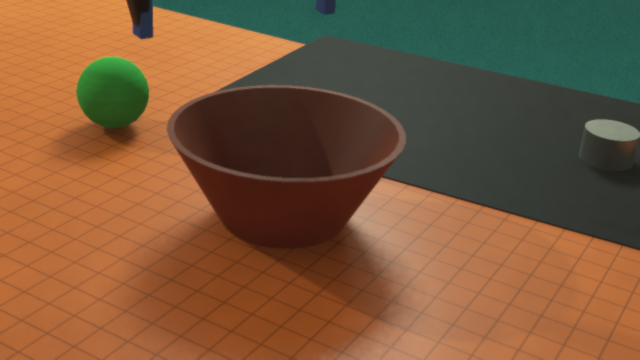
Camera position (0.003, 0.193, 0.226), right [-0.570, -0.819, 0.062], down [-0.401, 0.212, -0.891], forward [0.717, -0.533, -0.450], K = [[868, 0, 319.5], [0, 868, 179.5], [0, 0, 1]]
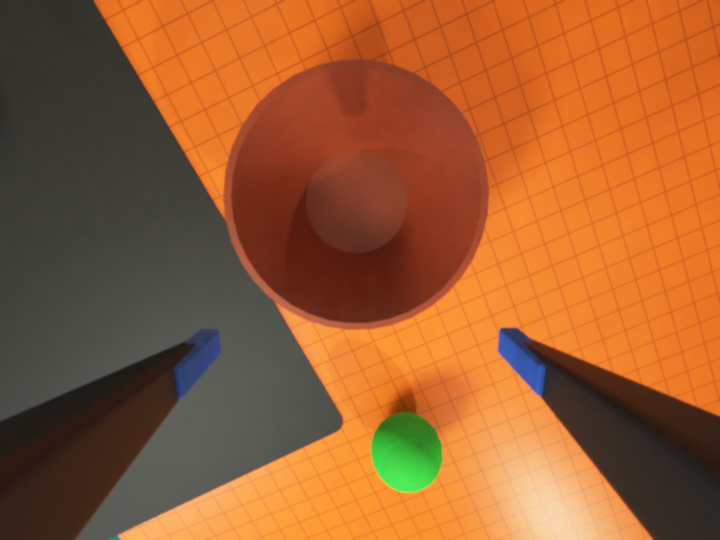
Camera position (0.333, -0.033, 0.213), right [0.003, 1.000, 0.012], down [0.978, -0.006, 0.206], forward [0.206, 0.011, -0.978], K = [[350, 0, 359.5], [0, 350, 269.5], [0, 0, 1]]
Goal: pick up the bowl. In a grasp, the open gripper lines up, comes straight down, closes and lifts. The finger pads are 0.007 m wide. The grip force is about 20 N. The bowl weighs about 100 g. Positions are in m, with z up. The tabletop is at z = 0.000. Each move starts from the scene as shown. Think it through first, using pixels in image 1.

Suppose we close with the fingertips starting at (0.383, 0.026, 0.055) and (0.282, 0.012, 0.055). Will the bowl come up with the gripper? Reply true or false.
Open fingertips: (141, 110) and (271, 185)
Their height above the table: 0.055 m
Way in: clear.
Between the pads: nothing. They close 0.003 m short of it.
Answer: false

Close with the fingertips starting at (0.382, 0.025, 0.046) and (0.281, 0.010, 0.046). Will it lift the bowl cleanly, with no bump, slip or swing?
Open fingertips: (145, 125) and (274, 202)
Their height above the table: 0.046 m
Way in: clear.
The fingers overlap it by 0.005 m from their tips.
They meet a corner or a slope.
That's too steep for friction to hold.
Answer: No
